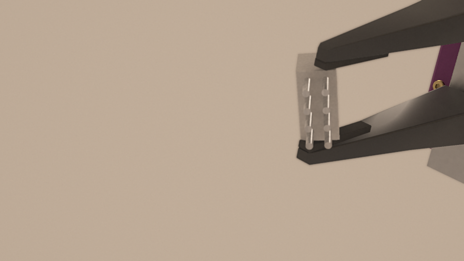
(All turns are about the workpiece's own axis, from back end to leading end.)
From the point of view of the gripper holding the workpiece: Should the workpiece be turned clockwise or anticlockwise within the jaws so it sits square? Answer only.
Anticlockwise
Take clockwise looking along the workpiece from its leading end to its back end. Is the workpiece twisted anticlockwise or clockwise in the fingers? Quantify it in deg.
Anticlockwise, 14°
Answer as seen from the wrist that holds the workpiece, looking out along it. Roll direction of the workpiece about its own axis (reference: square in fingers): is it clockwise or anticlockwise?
Clockwise
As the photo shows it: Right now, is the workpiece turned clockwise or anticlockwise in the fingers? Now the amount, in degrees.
Anticlockwise, 14°
